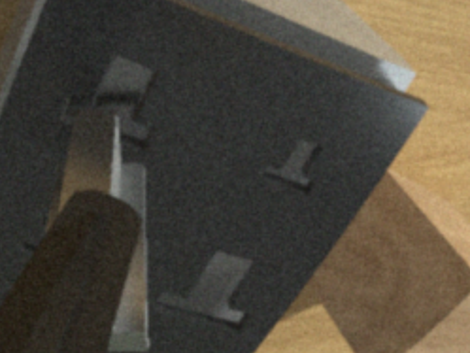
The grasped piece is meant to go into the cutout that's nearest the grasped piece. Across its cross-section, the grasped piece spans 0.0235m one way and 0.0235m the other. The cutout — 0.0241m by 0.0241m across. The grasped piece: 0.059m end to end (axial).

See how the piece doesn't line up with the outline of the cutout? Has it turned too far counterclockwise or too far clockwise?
counterclockwise
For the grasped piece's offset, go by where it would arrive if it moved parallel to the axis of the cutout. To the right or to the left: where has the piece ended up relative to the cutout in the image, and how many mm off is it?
To the left, 4 mm
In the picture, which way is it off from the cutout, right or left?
left
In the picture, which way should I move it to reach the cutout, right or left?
right
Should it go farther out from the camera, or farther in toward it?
Farther in toward the camera, 9 mm.
